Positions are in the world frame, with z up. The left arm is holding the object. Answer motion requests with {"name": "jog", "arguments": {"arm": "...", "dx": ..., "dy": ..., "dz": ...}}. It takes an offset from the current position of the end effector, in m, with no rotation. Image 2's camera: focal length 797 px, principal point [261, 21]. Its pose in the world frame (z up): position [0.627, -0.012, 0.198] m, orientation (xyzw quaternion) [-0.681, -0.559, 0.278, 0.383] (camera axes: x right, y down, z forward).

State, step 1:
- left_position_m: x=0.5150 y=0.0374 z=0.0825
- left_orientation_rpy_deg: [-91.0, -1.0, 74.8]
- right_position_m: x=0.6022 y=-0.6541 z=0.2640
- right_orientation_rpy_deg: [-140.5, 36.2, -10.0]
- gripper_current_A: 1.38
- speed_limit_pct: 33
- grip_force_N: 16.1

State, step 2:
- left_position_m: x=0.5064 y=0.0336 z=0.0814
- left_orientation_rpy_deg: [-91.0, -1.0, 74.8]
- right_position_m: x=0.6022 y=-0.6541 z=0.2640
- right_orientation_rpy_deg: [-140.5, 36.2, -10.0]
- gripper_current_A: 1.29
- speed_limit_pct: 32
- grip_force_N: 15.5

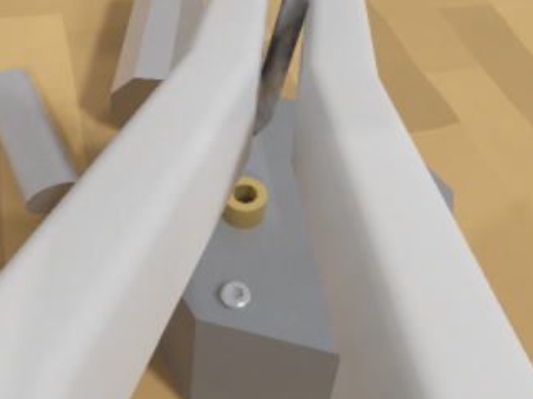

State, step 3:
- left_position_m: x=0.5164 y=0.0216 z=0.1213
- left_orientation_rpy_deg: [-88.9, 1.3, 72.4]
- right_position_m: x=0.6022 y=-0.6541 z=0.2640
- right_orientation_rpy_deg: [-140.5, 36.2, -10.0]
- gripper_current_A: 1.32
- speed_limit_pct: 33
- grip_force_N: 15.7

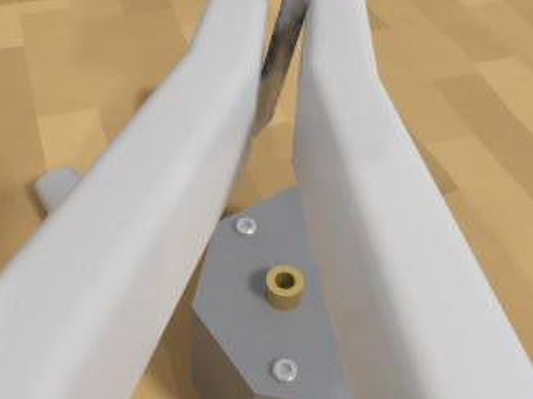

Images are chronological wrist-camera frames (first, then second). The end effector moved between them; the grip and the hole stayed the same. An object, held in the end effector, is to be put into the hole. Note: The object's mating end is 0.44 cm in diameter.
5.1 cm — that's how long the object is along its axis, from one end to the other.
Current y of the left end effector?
0.0216 m
